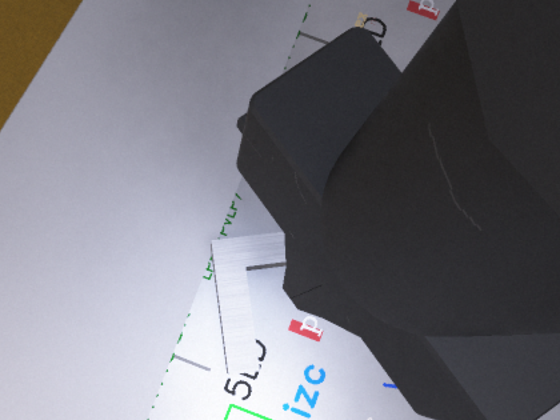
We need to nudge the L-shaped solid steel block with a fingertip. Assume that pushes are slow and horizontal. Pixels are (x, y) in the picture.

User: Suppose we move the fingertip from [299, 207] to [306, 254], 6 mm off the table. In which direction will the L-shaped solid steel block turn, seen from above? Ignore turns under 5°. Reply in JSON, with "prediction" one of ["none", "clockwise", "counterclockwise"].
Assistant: {"prediction": "clockwise"}
